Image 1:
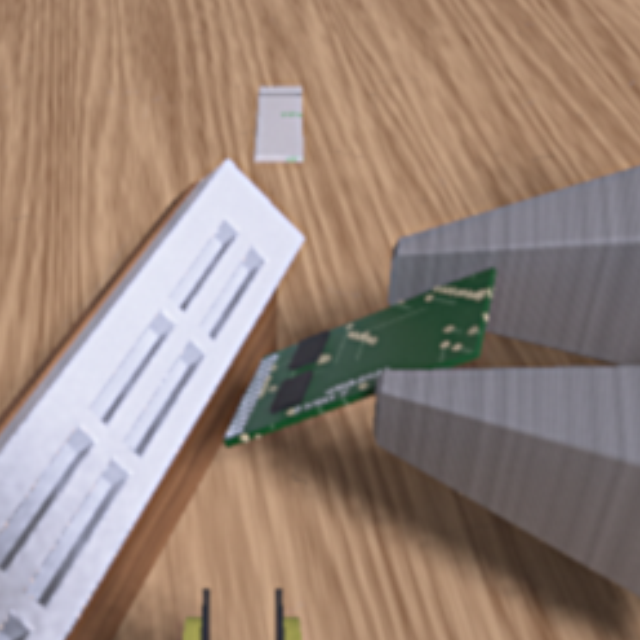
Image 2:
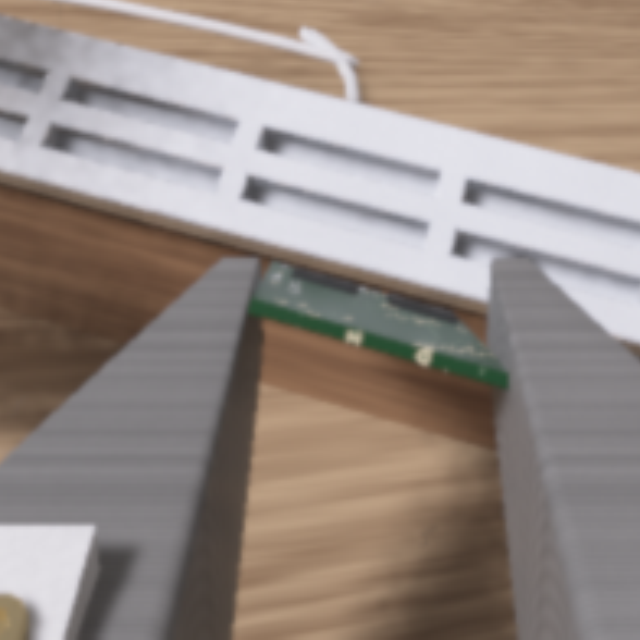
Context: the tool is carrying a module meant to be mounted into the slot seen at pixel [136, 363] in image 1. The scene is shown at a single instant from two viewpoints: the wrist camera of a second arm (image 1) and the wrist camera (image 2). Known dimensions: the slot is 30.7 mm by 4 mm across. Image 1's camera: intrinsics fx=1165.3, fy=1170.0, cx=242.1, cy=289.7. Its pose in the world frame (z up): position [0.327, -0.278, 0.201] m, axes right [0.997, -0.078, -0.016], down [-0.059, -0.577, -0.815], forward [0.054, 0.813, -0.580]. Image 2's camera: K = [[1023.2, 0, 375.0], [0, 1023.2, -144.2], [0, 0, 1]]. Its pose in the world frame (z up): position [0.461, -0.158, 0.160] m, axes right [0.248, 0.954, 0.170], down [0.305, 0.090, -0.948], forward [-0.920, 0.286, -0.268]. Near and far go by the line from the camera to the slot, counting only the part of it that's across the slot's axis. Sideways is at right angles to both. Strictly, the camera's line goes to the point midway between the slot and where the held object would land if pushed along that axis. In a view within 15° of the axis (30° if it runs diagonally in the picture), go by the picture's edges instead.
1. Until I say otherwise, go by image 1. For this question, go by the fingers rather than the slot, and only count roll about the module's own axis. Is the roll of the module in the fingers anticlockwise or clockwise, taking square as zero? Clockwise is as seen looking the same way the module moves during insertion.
clockwise
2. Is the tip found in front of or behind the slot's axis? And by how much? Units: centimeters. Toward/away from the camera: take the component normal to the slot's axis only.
behind, 1.30 cm
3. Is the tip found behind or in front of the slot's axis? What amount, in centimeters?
behind, 1.30 cm
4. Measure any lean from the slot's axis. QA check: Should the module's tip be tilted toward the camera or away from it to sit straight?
The tip should be tilted 10° away from the camera.
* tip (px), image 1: (245, 400)
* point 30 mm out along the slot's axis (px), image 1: (238, 288)
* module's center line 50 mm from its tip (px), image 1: (484, 309)
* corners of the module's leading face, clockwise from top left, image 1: (263, 356), (267, 363), (226, 448), (221, 442)
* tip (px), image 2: (361, 292)
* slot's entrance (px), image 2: (348, 160)
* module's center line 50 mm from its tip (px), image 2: (380, 343)
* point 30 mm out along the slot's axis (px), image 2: (343, 102)
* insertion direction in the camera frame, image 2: [0.00, 0.52, 0.85]
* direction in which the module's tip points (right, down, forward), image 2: [-0.05, 0.30, 0.95]
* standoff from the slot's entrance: 0.58 cm
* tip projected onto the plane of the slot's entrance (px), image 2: (362, 298)
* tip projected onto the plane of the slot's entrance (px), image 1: (226, 412)
